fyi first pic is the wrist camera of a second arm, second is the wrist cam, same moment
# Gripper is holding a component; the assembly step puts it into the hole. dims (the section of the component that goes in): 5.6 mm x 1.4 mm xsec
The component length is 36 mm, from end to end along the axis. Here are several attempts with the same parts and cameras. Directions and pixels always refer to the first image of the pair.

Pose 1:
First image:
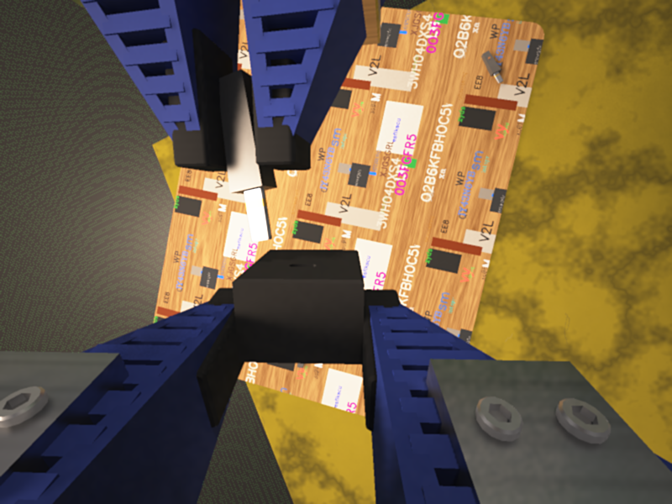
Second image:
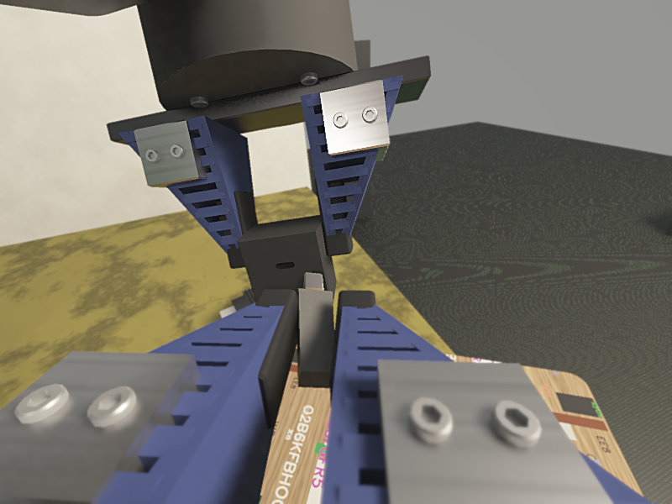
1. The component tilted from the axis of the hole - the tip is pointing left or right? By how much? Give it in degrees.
6 degrees right

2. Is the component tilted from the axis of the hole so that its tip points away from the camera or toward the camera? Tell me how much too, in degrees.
10 degrees toward

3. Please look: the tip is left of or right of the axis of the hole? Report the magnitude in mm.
9.0 mm left

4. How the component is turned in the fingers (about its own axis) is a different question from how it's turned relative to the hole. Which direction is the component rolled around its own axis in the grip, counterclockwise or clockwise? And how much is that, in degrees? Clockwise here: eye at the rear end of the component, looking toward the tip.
12 degrees clockwise

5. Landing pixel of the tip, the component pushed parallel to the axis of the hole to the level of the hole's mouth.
[263, 263]

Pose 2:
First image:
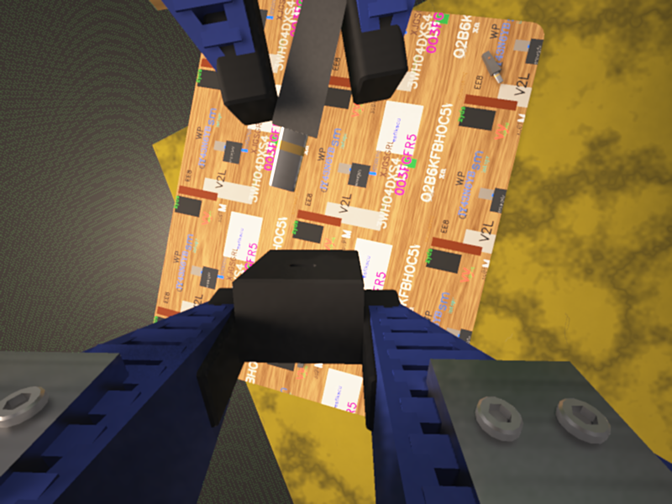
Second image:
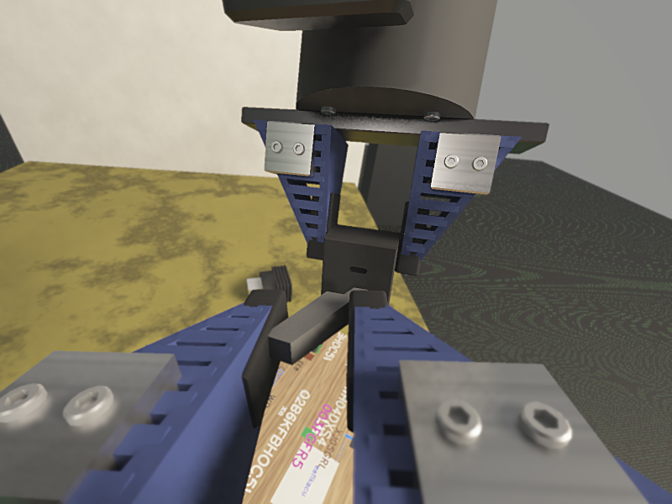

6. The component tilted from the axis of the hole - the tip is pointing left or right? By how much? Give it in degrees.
16 degrees left

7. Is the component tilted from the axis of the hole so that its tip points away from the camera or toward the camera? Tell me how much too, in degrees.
9 degrees away

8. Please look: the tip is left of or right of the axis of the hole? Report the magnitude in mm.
4.0 mm left

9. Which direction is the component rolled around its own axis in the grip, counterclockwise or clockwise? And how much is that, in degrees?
1 degree counterclockwise

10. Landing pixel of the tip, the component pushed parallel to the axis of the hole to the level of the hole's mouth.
[285, 267]

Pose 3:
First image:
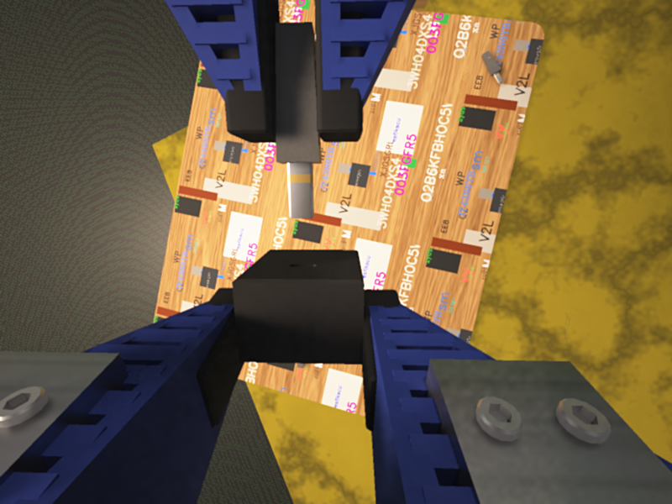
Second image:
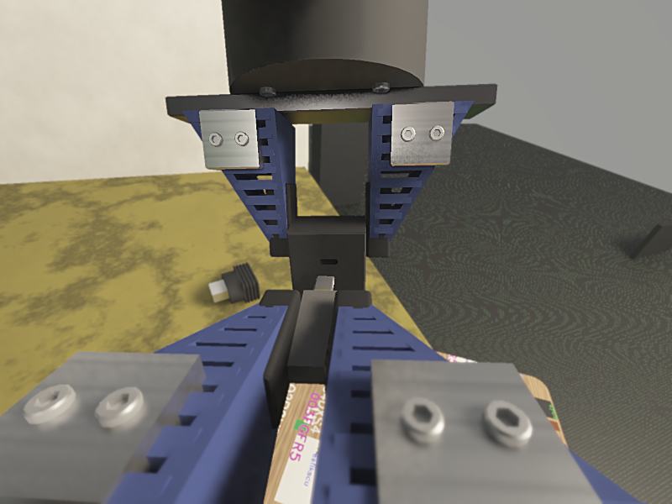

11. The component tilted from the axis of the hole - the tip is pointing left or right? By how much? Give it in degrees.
0 degrees

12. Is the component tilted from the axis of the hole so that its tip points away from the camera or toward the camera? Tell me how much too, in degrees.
0 degrees

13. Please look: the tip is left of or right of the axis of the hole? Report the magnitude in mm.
0.0 mm

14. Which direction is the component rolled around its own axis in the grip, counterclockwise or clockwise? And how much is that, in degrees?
0 degrees

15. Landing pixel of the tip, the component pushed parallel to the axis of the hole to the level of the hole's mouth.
[302, 265]

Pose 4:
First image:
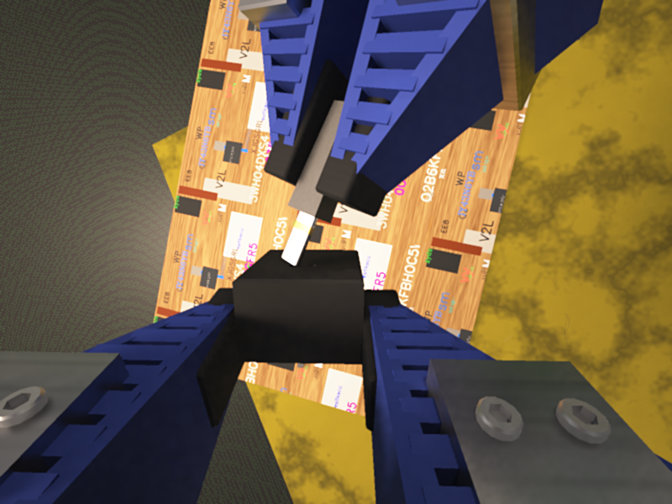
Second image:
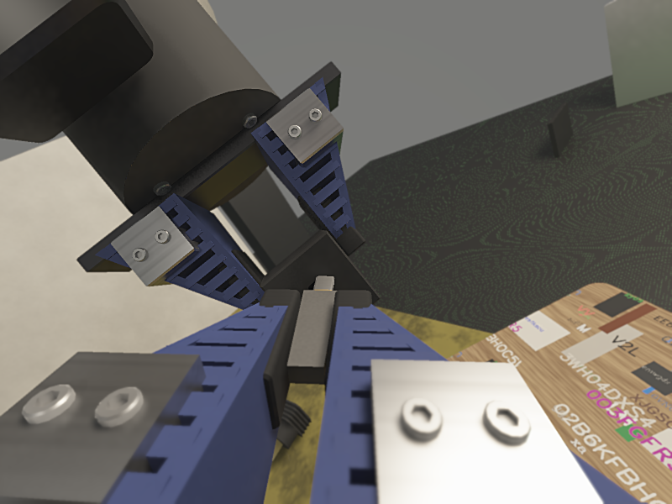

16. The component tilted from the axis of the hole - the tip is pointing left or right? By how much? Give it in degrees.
23 degrees left

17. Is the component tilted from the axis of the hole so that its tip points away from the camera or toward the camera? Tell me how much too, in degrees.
3 degrees toward

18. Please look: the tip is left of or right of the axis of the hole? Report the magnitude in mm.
2.9 mm left

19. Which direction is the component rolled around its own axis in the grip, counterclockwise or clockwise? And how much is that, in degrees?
0 degrees

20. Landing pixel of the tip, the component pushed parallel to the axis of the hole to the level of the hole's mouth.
[290, 265]
